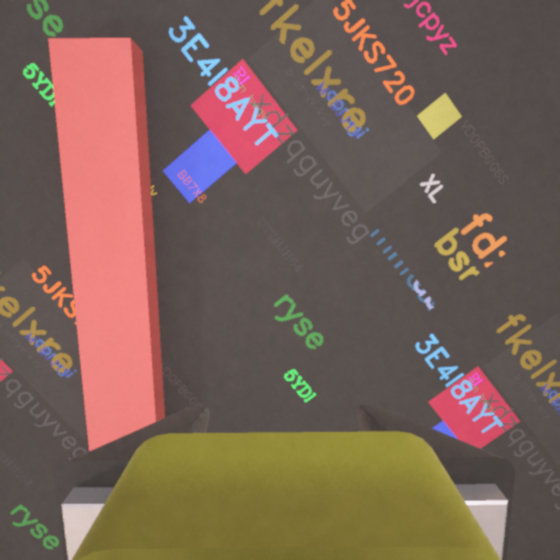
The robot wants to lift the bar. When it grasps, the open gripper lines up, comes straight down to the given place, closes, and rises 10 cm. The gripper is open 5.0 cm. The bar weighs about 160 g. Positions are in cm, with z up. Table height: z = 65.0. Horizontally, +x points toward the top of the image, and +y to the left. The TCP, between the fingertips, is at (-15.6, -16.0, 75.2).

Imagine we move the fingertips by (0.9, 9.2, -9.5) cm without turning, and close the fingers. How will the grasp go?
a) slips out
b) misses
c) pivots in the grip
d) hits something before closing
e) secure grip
e

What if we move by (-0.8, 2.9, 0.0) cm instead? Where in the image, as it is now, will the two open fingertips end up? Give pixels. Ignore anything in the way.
(126, 433) and (272, 432)

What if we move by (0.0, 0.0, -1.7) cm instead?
(216, 391) and (349, 390)

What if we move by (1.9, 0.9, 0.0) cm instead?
(179, 360) and (330, 359)

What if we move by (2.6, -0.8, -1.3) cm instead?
(234, 328) and (374, 326)

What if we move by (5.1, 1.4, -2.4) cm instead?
(179, 254) and (313, 252)

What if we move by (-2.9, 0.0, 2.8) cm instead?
(194, 558) and (372, 556)

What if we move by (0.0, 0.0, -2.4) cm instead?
(219, 381) and (346, 380)

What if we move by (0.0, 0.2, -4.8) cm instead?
(224, 359) and (333, 358)
